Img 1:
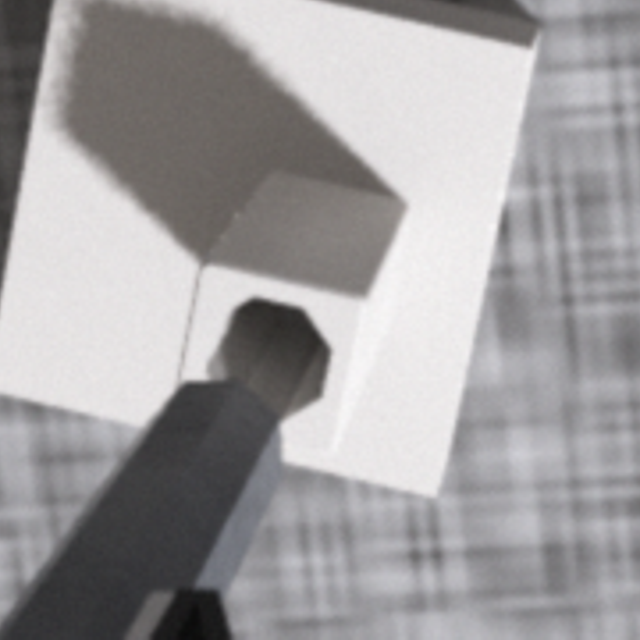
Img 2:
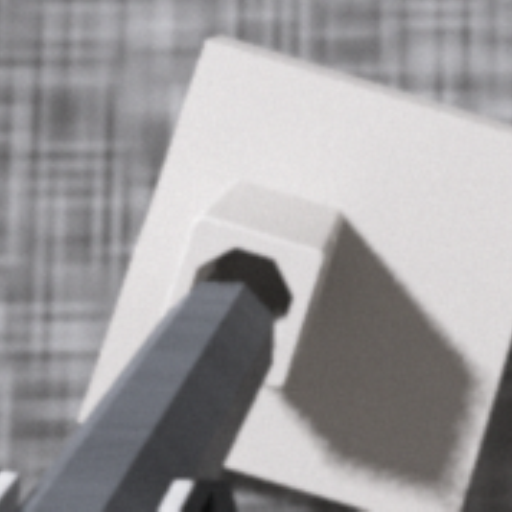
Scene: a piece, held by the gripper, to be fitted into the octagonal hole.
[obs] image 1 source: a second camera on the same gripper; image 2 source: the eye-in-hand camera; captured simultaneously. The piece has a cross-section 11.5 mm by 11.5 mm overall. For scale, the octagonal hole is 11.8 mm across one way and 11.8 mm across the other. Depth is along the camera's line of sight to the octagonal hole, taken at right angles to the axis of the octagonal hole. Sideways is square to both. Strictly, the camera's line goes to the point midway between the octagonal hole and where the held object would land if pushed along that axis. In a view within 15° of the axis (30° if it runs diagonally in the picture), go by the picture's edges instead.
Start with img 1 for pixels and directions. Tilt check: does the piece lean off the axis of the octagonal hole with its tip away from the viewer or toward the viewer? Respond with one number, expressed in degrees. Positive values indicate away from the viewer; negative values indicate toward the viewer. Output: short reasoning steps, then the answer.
If it were straight, the piece would be seen about 33° from end-on
It's seen about 26° from end-on
Its rear end leans 33 - 26 = 7° toward the viewer, so its tip points away from the viewer
So: 7
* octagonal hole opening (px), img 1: [267, 359]
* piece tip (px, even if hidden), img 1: [216, 445]
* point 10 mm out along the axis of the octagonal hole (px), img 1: [236, 413]
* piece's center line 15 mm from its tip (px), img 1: [166, 530]
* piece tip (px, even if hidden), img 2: [220, 335]
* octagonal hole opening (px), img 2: [238, 302]
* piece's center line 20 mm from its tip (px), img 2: [164, 428]
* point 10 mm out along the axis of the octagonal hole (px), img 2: [222, 328]
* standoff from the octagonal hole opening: 14.4 mm
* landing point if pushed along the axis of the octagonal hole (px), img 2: [243, 298]
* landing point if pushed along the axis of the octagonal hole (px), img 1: [262, 364]

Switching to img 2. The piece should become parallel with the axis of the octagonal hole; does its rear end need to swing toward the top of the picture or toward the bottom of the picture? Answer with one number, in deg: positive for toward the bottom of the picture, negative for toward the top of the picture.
-6

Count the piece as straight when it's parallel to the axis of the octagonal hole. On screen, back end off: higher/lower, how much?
Lower, 6°
